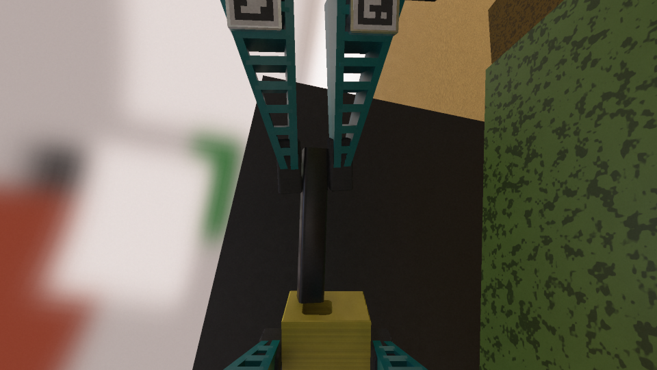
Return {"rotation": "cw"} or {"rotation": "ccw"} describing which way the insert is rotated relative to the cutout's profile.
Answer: {"rotation": "ccw"}
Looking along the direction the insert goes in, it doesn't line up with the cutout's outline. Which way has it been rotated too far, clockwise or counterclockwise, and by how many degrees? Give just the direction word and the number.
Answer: counterclockwise 12
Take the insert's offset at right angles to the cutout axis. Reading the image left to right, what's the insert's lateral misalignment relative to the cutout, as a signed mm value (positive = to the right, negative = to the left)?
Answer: -3 mm
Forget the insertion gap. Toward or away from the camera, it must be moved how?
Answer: Toward the camera
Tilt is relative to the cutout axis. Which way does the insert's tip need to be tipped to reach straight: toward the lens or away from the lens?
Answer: Away from the lens, by 8°.
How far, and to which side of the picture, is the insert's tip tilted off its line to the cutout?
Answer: 2° to the left
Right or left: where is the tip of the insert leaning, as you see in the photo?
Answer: left
